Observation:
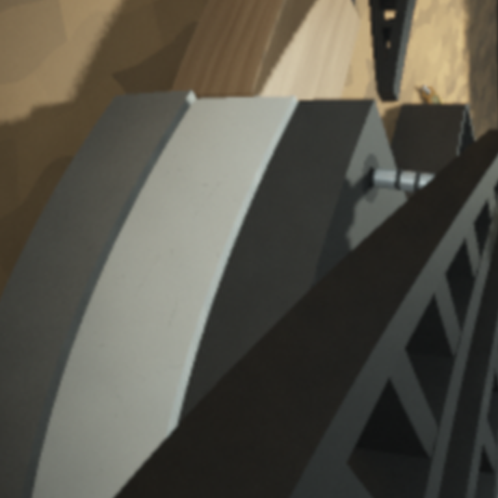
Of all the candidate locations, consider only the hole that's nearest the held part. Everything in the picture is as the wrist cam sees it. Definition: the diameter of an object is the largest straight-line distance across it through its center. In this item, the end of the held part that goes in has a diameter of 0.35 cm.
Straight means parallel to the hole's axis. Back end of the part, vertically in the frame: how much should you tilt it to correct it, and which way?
5°, up
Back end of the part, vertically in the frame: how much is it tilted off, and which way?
5°, down
